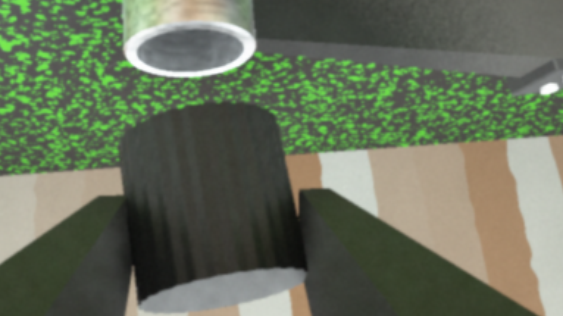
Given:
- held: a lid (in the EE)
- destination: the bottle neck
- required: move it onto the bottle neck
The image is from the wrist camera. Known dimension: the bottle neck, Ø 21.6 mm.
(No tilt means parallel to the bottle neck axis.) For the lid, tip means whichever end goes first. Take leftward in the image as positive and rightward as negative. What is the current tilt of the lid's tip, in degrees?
6°

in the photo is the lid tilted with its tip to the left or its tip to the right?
left

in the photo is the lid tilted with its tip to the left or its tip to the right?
left

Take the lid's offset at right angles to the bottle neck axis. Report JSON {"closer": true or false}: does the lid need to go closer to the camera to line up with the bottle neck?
{"closer": true}

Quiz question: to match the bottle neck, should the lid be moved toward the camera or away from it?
Toward it

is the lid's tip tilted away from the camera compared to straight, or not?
yes
